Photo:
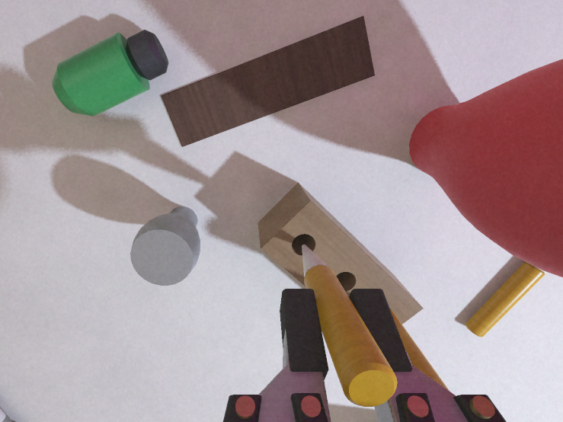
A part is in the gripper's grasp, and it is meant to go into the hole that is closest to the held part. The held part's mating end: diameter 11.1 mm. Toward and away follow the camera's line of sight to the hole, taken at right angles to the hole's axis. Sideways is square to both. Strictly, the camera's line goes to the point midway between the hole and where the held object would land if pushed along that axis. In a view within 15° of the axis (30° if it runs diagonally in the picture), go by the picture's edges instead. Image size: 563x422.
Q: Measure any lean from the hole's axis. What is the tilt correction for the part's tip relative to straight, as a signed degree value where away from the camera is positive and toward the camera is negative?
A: -4.5°
